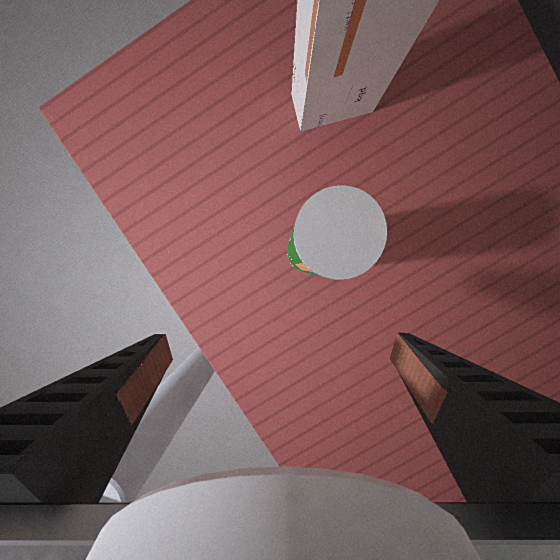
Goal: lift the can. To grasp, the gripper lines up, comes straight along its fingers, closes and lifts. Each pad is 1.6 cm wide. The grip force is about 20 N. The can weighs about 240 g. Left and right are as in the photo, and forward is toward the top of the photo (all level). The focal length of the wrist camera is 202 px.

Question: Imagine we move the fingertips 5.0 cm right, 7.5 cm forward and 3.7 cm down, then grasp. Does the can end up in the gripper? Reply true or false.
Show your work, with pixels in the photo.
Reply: Open fingertips: [275, 209] and [444, 208]
Their height above the table: 11.9 cm
Way in: clear.
The fingers overlap it by 1.9 cm from their tips.
Width at the pads: 5.2 cm
Once gripped, the pads press on it about 15° from head-on.
Weight: about 240 g
Center of mass: [318, 245]
The pads can hold that.
Answer: true

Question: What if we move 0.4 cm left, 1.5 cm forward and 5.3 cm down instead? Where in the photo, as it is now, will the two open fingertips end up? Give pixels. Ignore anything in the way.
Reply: [203, 298] and [348, 297]

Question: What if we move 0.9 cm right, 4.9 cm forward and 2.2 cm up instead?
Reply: [156, 236] and [459, 234]
